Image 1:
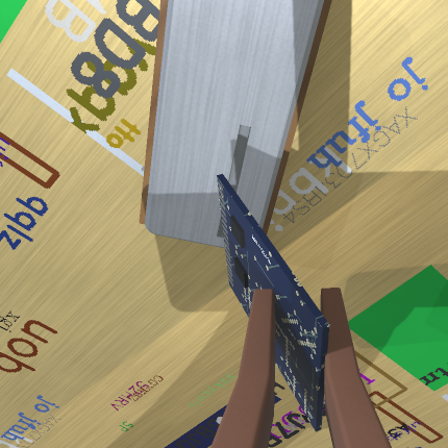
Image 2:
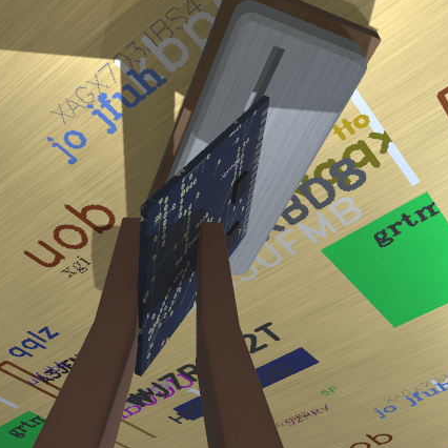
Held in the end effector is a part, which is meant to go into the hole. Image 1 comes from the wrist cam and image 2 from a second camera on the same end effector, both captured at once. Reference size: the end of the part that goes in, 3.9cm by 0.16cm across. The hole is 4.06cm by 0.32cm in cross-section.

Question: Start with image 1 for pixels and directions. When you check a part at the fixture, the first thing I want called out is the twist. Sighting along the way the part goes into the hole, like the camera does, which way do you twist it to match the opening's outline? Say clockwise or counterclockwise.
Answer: clockwise
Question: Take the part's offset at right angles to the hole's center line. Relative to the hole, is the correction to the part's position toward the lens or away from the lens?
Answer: Away from the lens
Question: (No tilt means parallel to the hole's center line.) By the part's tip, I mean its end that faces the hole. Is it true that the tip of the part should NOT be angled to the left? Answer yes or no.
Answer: yes
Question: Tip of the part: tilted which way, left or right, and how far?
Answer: 27° to the left
